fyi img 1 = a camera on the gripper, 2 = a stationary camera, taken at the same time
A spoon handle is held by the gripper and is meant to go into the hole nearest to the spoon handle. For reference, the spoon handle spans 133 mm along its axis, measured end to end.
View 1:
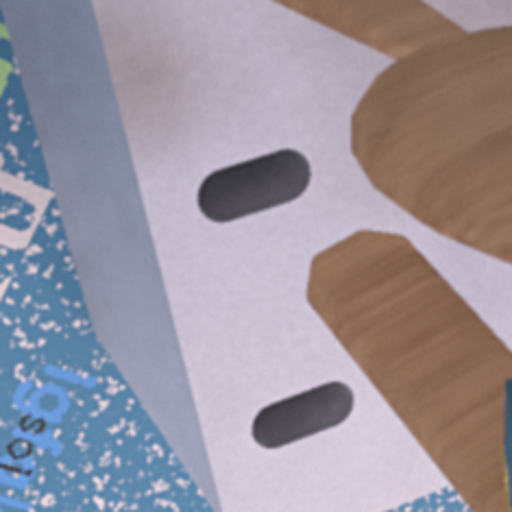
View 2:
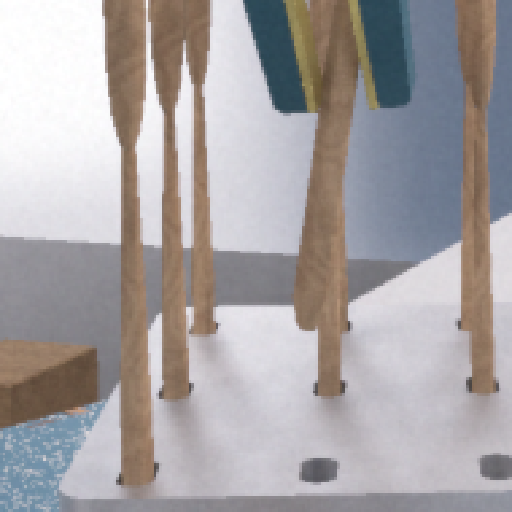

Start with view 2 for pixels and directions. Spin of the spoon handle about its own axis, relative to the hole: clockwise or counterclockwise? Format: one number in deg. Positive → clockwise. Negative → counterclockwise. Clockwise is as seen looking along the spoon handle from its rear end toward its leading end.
-13
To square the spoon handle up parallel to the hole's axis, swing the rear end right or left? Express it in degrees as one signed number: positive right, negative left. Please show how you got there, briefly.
Leading end at (305, 326)
30 mm back along its center line: (329, 154)
If it were straight, that would be at (302, 153)
The difference has a component of 27.0 px right
At about 5.92 px/mm, that's 27.0 / 5.92 = 4.6 mm
Its rear end leans asin(4.6 / 30) = 9° that way, so its leading end points left
So: -9
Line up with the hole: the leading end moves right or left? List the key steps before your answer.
Leading end at (305, 326), hole at (318, 470)
Gap along the axis ≈ 25.4 mm
Pushed straight in, it lands at (307, 470)
Its miss has a component of 10.9 px left
Scale that way ≈ 5.81 px/mm
Offset = 10.9 / 5.81 = 1.9 mm
So: right
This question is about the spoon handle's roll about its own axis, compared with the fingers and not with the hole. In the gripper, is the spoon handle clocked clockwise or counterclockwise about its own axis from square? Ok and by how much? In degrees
24° counterclockwise
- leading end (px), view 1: (341, 251)
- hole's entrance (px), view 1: (254, 185)
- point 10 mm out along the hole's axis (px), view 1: (287, 216)
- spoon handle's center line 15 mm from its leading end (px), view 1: (409, 330)
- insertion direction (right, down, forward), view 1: [-0.43, -0.43, 0.79]
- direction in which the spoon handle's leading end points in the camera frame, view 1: [-0.45, -0.56, 0.70]
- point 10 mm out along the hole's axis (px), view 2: (317, 413)
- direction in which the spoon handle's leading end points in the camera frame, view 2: [-0.15, 0.98, 0.10]
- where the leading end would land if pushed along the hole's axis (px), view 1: (252, 170)
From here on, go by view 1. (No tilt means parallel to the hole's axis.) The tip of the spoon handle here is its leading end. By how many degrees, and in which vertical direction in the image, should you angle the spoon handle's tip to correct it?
9° down
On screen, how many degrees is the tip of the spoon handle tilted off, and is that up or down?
9°, up
